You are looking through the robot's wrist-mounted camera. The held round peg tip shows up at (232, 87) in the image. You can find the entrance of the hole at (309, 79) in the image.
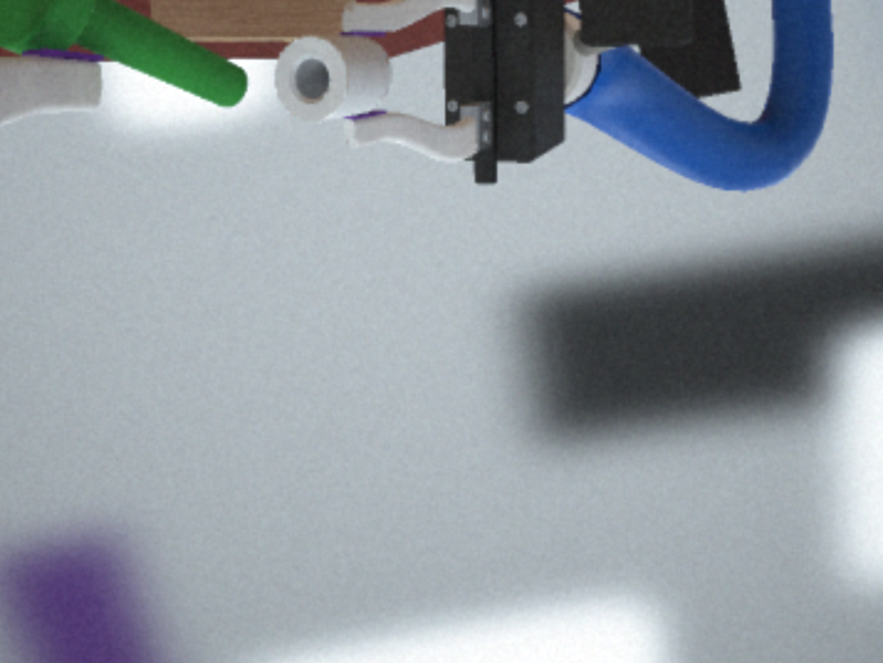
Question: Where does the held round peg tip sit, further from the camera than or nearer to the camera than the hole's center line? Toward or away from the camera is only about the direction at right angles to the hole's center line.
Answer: further
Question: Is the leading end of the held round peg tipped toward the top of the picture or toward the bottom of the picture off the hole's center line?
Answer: down
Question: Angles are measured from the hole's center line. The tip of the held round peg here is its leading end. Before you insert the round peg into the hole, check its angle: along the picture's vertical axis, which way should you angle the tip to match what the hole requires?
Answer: Up
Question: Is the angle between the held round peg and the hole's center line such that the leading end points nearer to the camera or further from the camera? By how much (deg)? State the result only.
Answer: 3° further
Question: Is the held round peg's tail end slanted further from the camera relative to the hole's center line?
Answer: no
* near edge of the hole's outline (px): (327, 77)
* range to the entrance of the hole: 17.5 cm
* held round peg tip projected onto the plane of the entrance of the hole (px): (303, 80)
